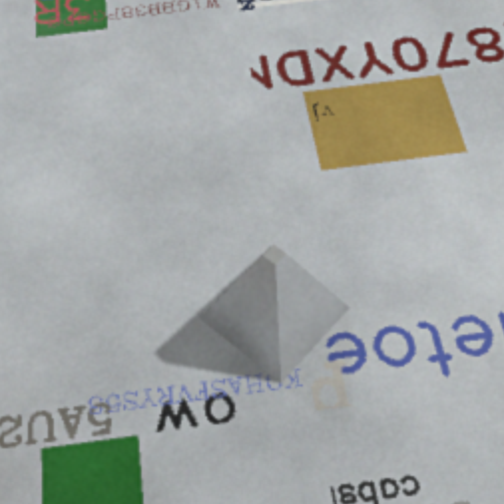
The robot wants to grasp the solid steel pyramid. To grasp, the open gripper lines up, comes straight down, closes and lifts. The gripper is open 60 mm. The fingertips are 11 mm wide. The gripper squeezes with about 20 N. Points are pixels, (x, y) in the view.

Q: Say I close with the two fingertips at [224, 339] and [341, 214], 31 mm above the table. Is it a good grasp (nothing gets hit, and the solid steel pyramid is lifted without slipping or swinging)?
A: Yes.
